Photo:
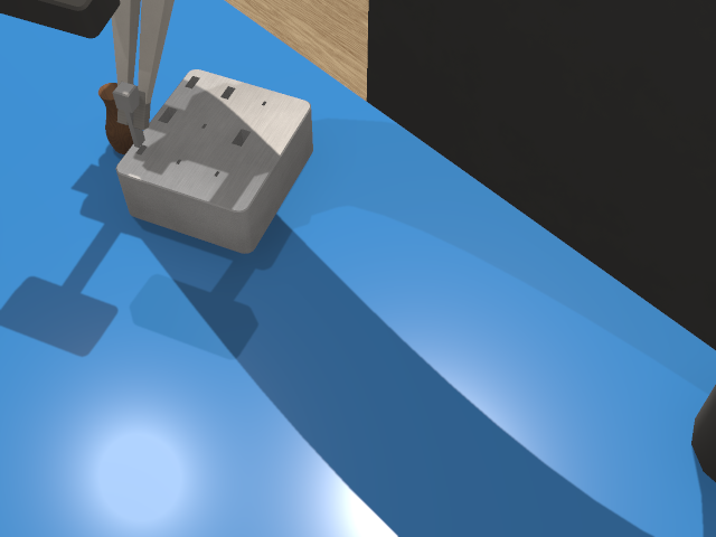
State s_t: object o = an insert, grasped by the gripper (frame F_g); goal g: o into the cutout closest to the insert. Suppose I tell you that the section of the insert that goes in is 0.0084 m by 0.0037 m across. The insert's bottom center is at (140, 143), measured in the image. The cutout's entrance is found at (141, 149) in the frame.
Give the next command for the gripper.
It's lined up and straight, so push it straight in.
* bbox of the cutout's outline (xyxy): [135, 144, 147, 155]
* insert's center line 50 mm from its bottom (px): (124, 89)
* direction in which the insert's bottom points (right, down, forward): [0.00, 0.59, 0.81]
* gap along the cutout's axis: 6.4 mm
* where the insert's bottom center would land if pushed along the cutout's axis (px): (141, 149)
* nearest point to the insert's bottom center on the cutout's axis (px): (139, 143)
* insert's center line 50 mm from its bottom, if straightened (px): (125, 89)
